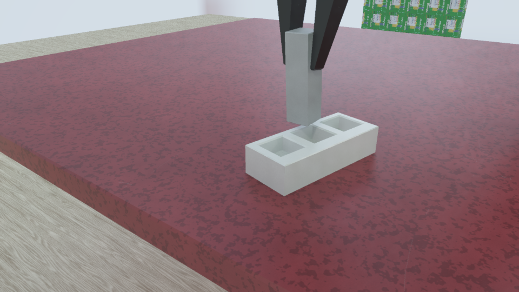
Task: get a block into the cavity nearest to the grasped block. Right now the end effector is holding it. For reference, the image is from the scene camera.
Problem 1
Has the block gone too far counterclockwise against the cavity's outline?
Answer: Yes

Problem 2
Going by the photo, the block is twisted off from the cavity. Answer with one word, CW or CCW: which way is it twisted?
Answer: CCW

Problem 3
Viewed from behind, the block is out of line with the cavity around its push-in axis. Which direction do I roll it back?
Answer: Clockwise

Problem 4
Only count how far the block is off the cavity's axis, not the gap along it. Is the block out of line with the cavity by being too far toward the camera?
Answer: No

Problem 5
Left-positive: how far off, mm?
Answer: 9.7 mm

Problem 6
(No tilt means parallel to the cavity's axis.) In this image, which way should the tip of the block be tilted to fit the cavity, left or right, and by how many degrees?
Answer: Left, 3 degrees

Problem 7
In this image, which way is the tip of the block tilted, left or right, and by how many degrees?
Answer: Right, 3 degrees
